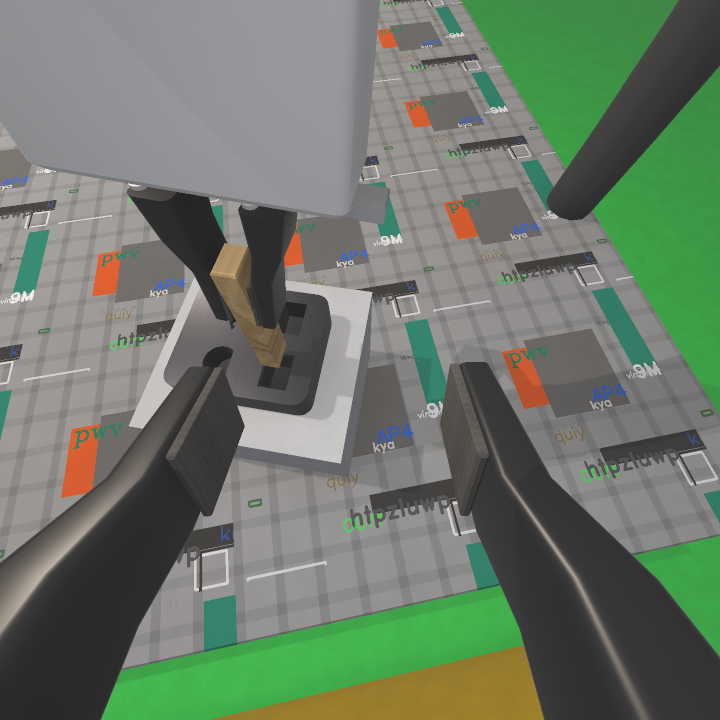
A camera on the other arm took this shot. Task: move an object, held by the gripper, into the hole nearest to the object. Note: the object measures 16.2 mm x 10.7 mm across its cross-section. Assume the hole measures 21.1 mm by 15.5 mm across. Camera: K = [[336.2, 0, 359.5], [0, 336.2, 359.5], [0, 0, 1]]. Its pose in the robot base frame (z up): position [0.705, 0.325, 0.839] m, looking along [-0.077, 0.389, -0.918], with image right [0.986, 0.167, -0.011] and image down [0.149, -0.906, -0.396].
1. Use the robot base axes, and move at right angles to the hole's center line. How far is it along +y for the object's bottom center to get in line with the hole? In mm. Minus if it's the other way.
-7
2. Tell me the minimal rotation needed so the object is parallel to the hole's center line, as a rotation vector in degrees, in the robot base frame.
[2, -2, 0]
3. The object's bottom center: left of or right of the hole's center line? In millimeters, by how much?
right, 1 mm
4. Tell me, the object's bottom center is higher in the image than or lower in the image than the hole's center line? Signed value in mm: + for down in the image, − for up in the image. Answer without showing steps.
-7
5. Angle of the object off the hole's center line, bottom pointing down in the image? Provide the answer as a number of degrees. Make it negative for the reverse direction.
+2
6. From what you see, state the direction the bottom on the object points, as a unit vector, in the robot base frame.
[-0.03, -0.04, -1.00]
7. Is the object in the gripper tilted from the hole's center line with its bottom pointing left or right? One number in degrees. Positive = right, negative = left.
-2
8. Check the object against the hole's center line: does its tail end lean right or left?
right
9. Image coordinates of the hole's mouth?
(276, 370)
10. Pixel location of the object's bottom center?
(274, 355)
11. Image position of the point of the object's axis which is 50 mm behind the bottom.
(253, 309)
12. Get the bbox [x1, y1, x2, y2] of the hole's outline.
[259, 353, 292, 388]
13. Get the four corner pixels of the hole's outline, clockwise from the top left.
(268, 353), (292, 357), (283, 388), (259, 384)
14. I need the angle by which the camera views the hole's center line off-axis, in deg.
26 degrees
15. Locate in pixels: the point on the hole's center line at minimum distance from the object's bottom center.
(272, 365)
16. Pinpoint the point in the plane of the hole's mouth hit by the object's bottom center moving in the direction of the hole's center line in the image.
(278, 360)
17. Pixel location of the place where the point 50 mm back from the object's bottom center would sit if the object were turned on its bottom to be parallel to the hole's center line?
(249, 312)
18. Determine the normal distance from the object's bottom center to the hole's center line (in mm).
7 mm
